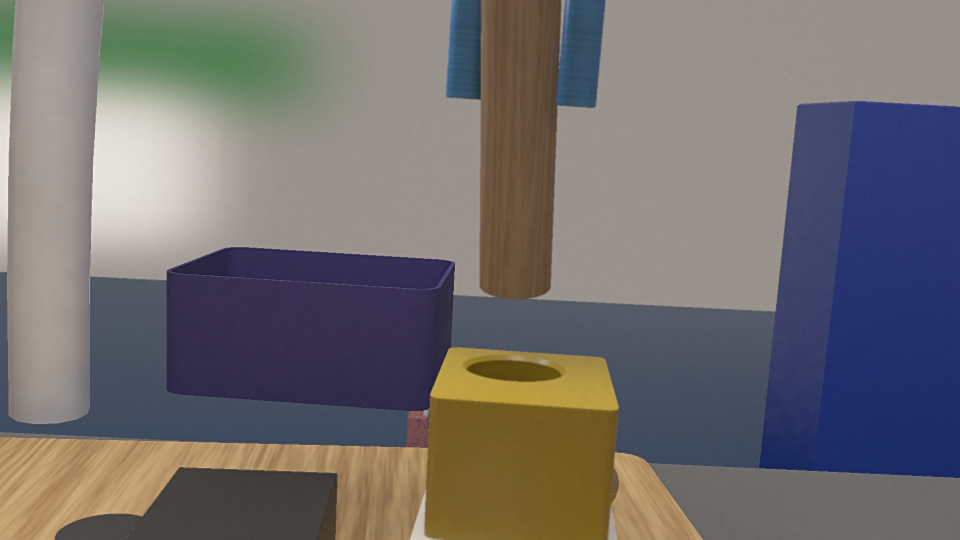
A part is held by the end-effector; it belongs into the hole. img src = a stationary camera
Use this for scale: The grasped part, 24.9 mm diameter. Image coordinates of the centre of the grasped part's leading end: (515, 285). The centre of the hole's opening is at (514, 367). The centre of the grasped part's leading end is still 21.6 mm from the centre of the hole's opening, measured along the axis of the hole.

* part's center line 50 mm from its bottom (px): (518, 144)
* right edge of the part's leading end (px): (550, 286)
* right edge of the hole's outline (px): (562, 370)
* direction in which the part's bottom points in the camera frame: [-0.01, 0.93, 0.37]
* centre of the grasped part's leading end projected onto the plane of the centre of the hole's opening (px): (511, 346)

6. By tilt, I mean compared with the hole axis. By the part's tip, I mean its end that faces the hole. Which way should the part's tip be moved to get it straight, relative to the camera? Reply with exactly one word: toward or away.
toward

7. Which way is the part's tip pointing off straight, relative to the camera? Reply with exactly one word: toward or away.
away

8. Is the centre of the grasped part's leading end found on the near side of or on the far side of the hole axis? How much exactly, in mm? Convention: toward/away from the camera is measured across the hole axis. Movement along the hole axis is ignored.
far side, 29.9 mm

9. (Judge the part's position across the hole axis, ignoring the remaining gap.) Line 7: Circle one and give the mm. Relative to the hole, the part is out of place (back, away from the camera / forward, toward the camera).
Back, away from the camera, 29.9 mm

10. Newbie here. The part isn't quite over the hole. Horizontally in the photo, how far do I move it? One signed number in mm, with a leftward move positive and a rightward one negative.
-1.5 mm
